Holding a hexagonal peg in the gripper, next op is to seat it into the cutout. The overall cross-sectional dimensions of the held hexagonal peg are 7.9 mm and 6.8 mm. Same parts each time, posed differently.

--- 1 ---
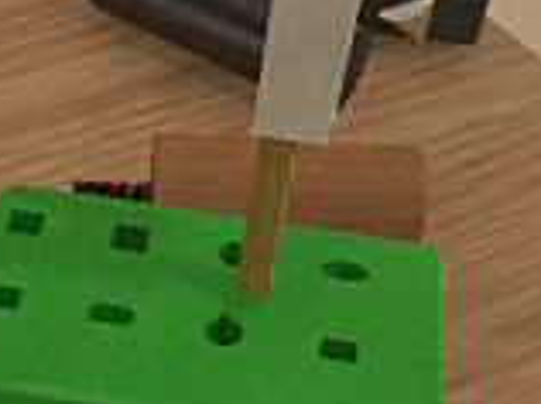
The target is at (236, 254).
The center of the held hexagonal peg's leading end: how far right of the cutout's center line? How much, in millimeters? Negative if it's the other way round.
+4.6
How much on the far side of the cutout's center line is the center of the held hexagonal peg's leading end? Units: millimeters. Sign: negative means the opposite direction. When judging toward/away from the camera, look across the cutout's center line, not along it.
-12.1

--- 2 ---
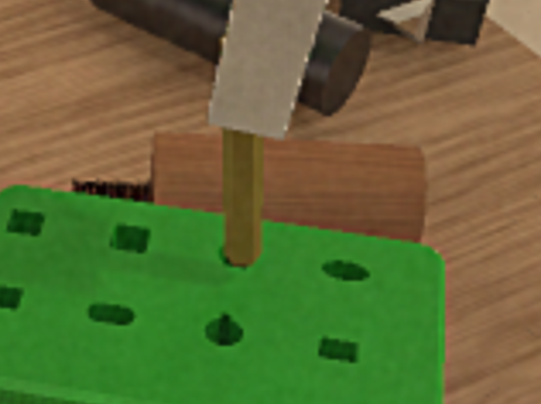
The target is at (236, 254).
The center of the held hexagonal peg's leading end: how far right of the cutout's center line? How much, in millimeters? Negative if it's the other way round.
+1.3
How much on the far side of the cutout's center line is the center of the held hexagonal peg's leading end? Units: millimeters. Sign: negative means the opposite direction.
-7.9

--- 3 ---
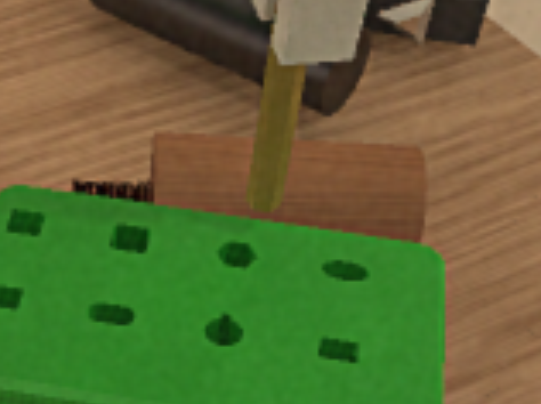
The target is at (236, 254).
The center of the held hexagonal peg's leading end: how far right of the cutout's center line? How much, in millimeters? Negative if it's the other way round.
+3.8
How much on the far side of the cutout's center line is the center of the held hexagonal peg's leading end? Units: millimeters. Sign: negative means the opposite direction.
+9.9

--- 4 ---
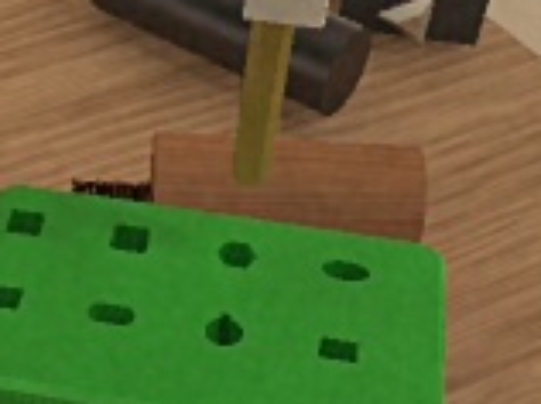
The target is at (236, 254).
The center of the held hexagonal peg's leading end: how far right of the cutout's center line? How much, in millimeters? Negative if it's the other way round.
0.0
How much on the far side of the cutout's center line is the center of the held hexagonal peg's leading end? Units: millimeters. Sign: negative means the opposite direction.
0.0

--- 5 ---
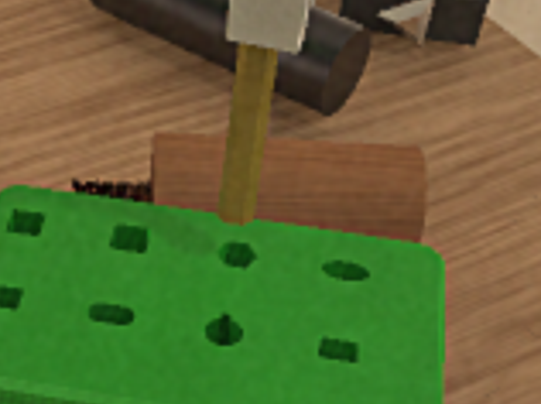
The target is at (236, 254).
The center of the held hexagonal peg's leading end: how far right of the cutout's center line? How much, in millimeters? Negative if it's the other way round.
-1.6
